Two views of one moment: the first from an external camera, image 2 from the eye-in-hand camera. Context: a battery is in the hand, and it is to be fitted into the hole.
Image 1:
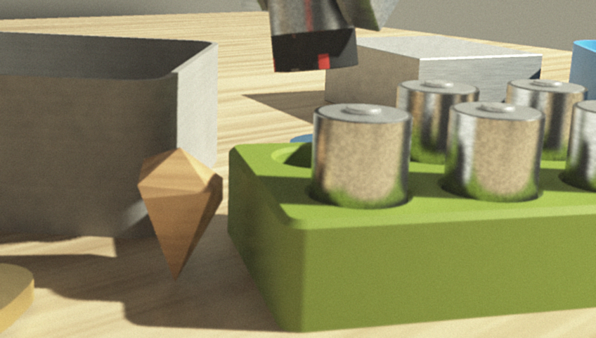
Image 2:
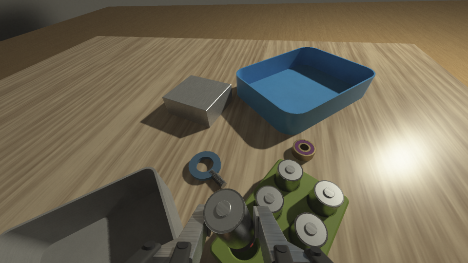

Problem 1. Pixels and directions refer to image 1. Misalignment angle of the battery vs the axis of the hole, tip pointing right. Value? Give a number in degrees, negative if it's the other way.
7.5

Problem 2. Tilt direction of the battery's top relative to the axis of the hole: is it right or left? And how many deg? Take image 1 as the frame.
7.5° left

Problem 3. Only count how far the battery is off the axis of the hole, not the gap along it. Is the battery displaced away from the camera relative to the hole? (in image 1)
Yes

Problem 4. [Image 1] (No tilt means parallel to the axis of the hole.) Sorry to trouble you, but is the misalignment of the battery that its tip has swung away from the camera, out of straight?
No

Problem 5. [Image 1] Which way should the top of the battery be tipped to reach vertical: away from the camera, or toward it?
toward
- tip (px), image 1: (316, 69)
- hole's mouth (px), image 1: (318, 156)
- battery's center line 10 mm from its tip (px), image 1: (313, 36)
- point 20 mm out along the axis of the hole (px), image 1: (320, 93)
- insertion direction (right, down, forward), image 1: [-0.04, 0.96, 0.26]
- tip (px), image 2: (240, 232)
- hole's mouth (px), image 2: (243, 241)
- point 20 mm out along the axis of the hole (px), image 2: (243, 236)
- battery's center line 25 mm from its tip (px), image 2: (233, 222)
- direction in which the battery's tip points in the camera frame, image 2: [0.22, 0.69, 0.69]
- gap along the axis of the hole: 27.2 mm
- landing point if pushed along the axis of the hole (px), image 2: (240, 240)
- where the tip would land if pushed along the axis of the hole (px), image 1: (312, 155)

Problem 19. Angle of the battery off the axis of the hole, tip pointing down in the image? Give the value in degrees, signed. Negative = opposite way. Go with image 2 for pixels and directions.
1.0

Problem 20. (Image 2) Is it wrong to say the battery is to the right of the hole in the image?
Yes

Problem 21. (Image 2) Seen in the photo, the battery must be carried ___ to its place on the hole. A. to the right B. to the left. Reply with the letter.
A
